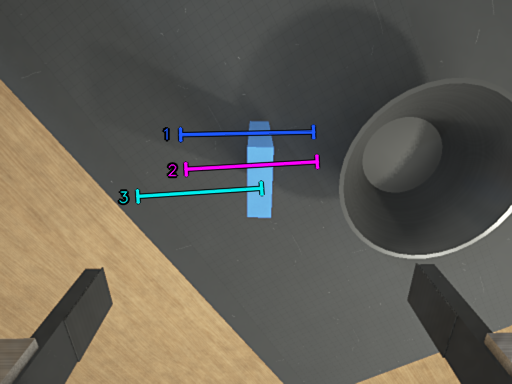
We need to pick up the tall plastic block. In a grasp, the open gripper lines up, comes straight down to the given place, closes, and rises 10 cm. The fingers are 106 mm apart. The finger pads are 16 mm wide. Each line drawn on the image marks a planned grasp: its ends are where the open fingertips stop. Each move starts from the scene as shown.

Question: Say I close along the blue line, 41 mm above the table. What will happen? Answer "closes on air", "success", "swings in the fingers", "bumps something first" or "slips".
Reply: success

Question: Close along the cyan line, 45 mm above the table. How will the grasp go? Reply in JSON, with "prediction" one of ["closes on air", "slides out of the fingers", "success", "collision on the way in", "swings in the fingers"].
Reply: {"prediction": "collision on the way in"}
